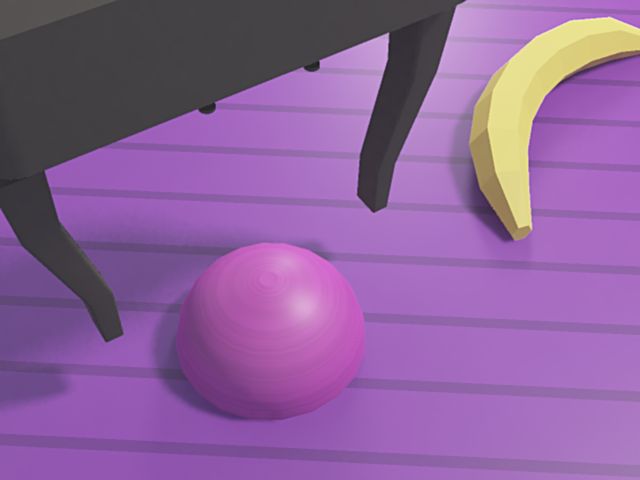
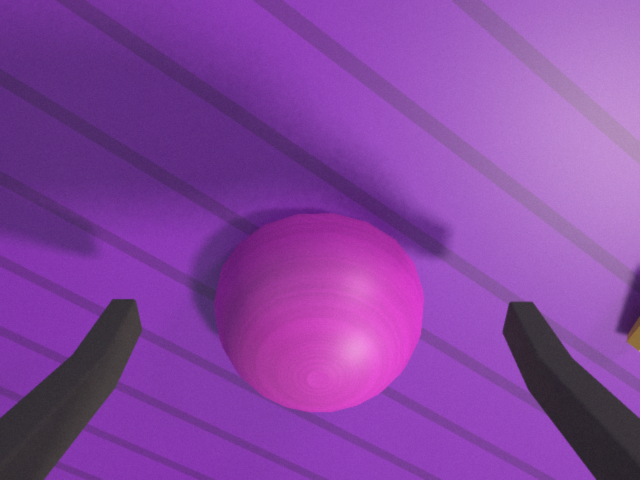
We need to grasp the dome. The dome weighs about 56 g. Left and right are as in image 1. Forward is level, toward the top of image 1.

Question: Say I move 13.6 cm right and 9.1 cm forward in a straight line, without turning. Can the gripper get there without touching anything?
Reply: No.
